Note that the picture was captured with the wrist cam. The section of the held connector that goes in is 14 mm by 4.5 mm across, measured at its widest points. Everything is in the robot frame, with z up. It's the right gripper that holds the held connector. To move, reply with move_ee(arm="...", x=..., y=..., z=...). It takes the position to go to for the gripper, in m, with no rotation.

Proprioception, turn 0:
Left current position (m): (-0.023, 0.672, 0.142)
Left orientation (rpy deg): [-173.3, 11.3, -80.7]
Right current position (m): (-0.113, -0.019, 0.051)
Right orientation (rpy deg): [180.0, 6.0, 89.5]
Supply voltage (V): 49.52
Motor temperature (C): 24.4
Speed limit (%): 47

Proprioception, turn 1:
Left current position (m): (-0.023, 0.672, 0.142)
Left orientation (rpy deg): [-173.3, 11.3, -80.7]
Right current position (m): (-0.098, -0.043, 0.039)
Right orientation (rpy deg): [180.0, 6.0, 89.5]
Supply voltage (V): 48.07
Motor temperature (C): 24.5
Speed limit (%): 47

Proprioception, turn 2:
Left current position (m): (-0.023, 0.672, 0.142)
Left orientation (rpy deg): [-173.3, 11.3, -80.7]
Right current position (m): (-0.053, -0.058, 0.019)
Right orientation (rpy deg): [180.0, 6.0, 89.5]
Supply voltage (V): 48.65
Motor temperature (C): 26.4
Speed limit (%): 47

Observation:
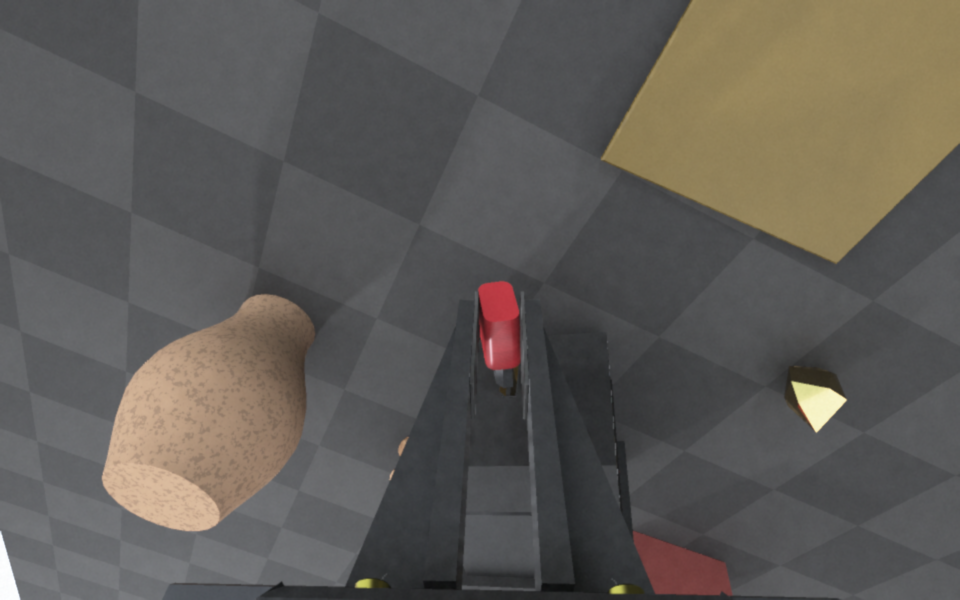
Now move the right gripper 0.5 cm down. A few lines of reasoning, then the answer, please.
Now at (-0.053, -0.058, 0.019)
Move by (0.000, 0.000, -0.005)
x: -0.053 + 0.000 = -0.053
y: -0.058 + 0.000 = -0.058
z: 0.019 - 0.005 = 0.014
So: move_ee(arm="right", x=-0.053, y=-0.058, z=0.014)
